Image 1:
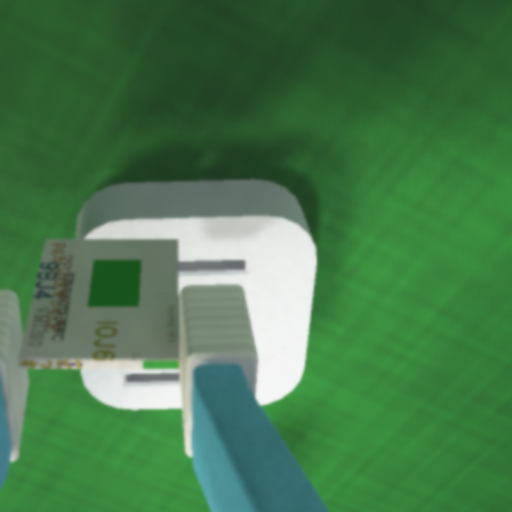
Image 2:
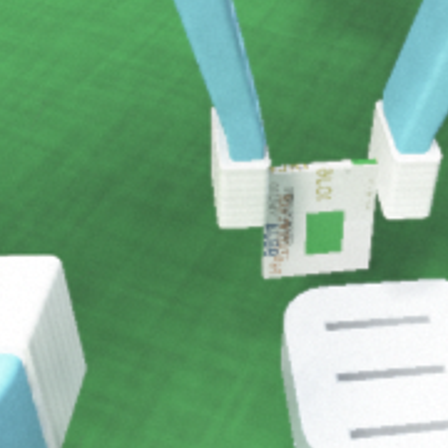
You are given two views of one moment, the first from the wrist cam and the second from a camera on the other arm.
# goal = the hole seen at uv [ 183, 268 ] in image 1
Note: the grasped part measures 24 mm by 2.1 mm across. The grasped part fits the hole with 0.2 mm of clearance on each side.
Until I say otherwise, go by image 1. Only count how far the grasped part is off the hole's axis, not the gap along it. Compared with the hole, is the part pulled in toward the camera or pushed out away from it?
Pulled in

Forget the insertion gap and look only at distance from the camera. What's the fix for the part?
Move it away from the camera.

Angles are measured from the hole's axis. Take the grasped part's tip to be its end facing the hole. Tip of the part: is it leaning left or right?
Right.

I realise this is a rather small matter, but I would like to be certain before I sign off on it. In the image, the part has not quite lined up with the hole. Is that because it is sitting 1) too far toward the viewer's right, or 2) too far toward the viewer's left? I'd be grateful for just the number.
2
